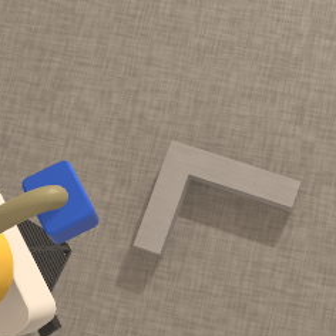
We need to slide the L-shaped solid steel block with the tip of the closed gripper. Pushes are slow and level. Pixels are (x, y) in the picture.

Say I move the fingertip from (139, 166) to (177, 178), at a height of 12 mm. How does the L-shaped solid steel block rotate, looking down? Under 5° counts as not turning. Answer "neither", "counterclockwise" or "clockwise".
neither
